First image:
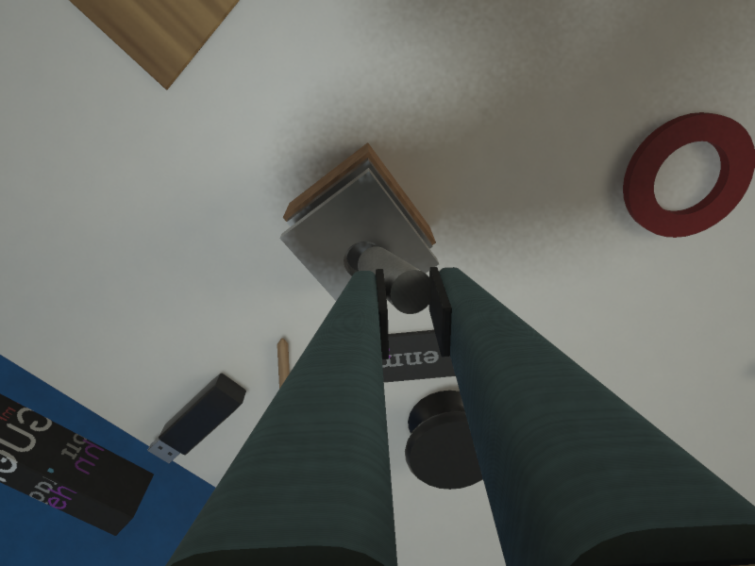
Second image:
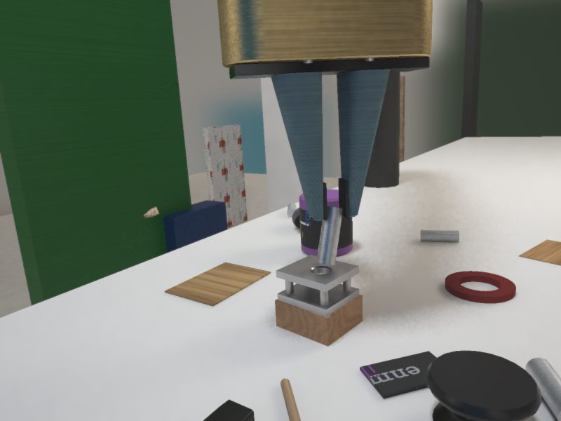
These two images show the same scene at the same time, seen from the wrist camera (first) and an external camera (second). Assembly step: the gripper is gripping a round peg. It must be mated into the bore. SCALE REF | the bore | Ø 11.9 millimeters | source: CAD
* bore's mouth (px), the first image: (364, 261)
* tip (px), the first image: (375, 264)
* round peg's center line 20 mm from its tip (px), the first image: (394, 279)
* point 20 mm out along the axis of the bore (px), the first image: (365, 289)
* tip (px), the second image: (325, 263)
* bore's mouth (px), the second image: (321, 269)
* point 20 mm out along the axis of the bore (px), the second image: (319, 238)
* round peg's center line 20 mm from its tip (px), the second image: (330, 230)
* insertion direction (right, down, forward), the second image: [0.05, 0.97, 0.23]
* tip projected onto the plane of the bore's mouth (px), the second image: (325, 269)
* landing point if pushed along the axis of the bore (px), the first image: (375, 259)
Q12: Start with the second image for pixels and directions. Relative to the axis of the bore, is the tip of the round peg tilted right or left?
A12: left
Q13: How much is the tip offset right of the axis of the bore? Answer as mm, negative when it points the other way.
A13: +3.0
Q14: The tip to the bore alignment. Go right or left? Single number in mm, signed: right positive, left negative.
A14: -3.0
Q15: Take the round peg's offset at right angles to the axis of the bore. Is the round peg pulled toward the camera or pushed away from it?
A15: pushed
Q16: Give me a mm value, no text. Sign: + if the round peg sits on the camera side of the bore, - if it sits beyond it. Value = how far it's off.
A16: -1.3
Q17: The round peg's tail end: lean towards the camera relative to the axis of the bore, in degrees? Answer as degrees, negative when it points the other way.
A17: -15
